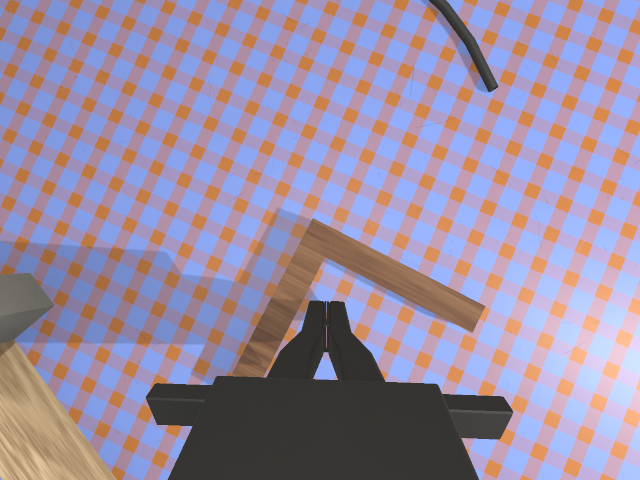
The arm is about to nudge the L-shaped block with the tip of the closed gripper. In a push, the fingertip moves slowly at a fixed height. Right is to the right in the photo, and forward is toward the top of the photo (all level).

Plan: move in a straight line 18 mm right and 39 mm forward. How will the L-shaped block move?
It slides along with almost no turn.

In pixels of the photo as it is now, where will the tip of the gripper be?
[358, 241]

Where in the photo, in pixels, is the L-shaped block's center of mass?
[334, 296]

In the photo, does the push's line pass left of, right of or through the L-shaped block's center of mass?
Through it

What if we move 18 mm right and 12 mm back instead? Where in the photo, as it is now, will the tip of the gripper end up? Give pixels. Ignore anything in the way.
[359, 337]
